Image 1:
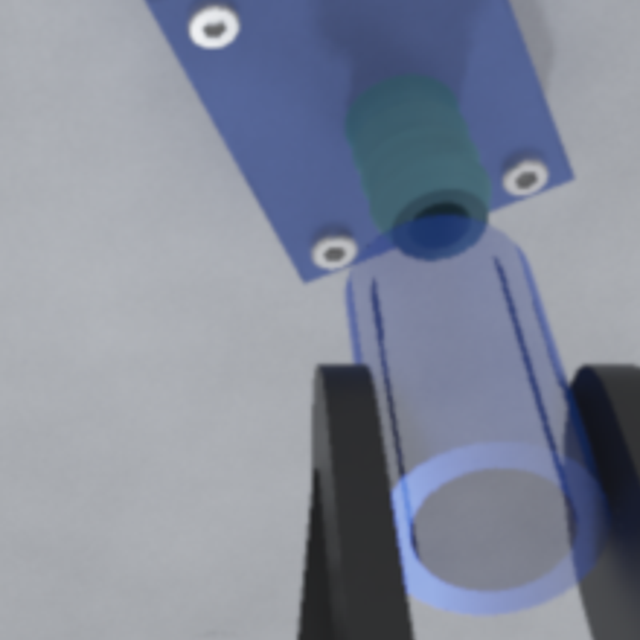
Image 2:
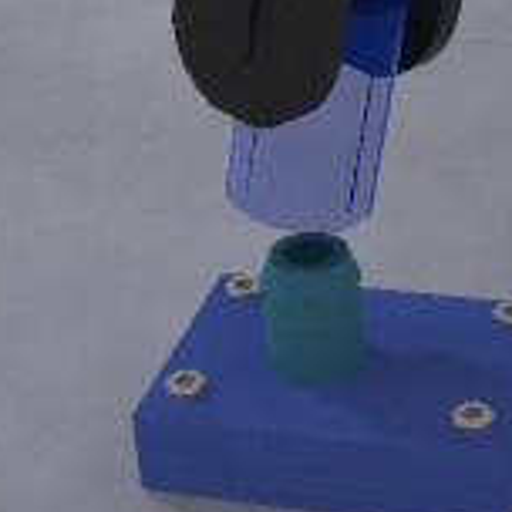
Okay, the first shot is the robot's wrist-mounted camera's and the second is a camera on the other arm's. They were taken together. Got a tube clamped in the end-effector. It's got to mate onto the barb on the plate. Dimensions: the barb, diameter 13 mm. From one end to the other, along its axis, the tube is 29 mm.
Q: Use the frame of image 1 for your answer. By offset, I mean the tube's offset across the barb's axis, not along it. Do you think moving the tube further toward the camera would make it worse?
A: No

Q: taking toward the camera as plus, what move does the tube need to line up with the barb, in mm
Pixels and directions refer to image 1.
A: +1.6 mm

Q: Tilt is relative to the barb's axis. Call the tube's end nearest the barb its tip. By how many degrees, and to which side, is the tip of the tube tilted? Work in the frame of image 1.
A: 4° to the right

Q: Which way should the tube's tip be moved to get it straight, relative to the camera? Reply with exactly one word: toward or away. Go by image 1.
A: toward

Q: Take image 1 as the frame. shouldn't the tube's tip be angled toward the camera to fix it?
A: yes

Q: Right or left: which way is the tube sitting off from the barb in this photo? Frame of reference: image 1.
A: left

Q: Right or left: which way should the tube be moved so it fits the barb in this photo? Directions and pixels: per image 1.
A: right
